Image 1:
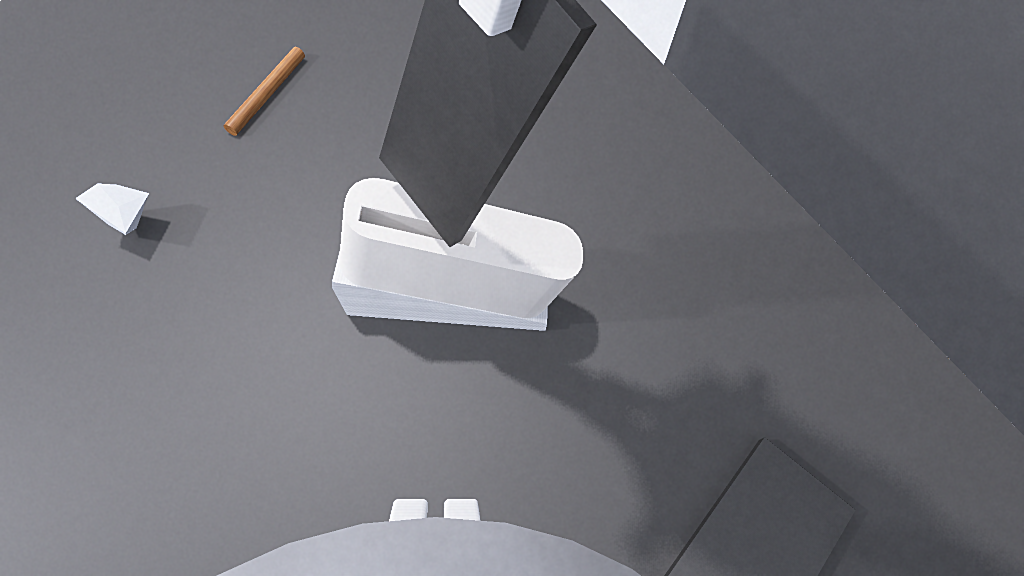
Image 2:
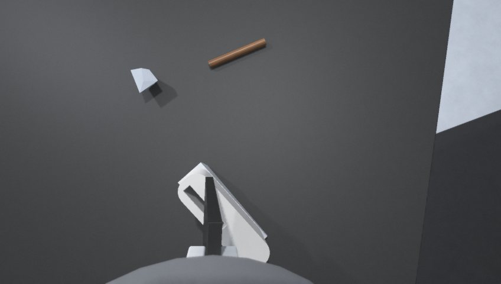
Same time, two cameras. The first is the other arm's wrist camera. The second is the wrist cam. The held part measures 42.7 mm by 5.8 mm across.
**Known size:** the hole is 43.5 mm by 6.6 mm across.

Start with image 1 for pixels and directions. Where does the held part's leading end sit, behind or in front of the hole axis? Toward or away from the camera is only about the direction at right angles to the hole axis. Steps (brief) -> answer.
Image 1: tip at (420, 199), hole at (419, 226)
Image 2: tip at (208, 204), hole at (205, 208)
Let g be the gap along the axis, d the offset away from image 1's camera, and s the offset to the right in image 1
s ≈ -2.6 mm
In image 1 it looks 9.5 mm out along the axis: 0.54 g + 0.84 d + 0.01 s = 9.5
In image 2 it looks -3.0 mm out along the axis: 0.24 g - 0.69 d + 0.68 s = -3.0
Solving: g = 9.6 mm, d = 5.1 mm
So: behind

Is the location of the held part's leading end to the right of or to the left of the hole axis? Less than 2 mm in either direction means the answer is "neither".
left

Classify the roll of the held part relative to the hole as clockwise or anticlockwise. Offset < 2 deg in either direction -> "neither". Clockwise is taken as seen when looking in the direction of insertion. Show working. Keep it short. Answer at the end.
Across its tip, its midline runs from (385, 155) to (455, 244)
Matched to the hole, that would run from (361, 182) to (475, 215)
So it's rolled about 44° clockwise
So: clockwise
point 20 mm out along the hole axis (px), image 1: (428, 196)
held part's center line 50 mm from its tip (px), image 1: (460, 107)
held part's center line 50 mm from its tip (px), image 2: (209, 229)
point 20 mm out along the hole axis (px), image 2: (203, 215)
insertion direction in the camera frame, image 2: [-0.12, -0.01, 0.99]
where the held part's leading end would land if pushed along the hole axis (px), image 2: (208, 201)
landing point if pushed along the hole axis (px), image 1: (415, 213)

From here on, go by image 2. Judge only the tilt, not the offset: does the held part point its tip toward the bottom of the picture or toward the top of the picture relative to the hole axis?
up

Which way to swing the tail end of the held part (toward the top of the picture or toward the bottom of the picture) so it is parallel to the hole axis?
up
